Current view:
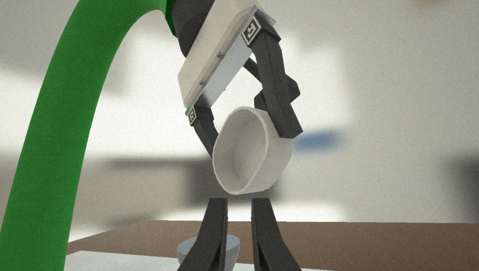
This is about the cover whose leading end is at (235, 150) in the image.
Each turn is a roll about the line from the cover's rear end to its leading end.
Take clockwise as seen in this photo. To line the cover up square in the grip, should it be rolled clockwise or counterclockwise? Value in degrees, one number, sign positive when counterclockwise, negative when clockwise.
-22.7
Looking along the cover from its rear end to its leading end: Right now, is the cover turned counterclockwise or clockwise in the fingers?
Clockwise
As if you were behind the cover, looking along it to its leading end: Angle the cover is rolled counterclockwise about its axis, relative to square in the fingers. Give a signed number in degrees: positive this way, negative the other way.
-22.7
